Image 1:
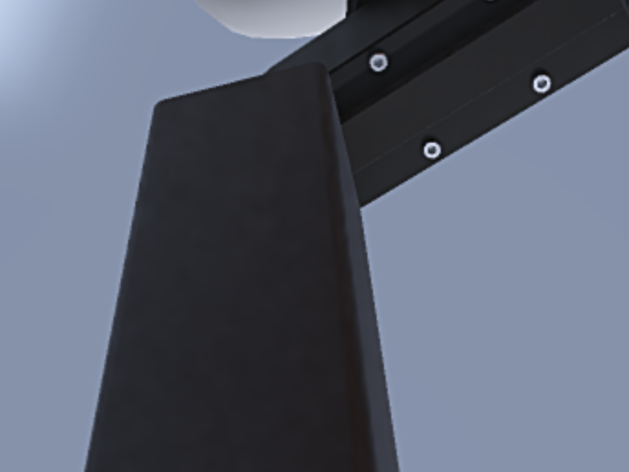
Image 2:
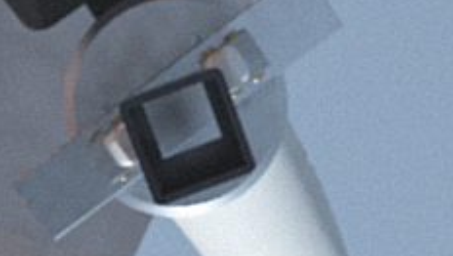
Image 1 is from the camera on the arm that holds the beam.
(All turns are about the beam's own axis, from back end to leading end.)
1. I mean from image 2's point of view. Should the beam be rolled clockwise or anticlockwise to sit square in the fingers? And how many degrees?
16° anticlockwise
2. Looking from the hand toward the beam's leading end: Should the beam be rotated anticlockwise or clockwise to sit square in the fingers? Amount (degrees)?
16° clockwise
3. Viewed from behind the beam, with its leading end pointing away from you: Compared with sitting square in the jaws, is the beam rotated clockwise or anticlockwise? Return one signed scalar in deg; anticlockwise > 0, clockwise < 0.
16
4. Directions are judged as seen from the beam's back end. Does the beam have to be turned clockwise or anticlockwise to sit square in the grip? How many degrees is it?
16° clockwise
